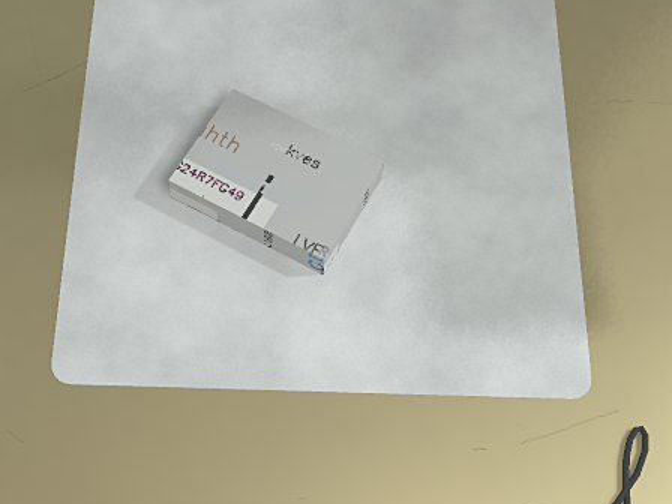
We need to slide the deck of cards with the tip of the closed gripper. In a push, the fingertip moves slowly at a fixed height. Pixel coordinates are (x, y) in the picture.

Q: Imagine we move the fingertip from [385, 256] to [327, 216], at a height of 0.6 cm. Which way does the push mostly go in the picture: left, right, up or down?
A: left

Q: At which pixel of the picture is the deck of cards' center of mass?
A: [276, 179]

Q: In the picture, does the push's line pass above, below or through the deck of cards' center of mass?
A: Through it

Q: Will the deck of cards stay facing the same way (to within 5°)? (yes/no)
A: yes
